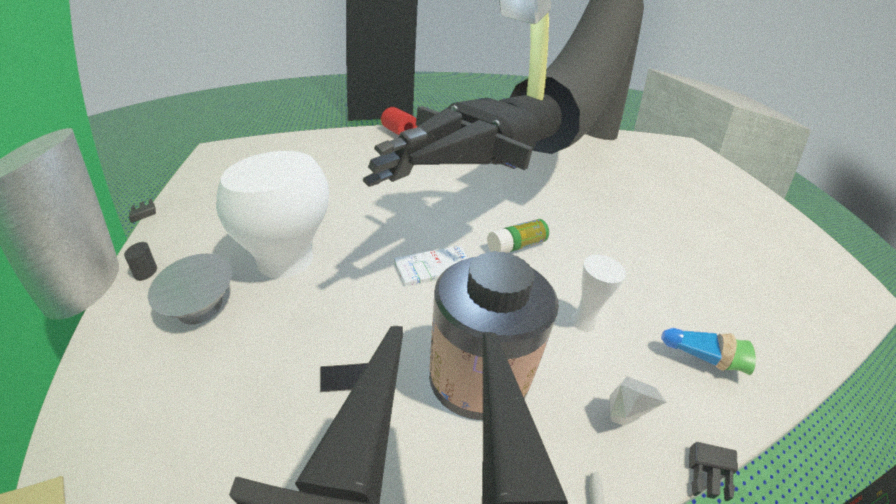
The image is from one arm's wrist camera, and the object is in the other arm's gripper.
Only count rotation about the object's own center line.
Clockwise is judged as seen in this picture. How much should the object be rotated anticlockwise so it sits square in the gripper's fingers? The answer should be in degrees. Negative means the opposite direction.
+21
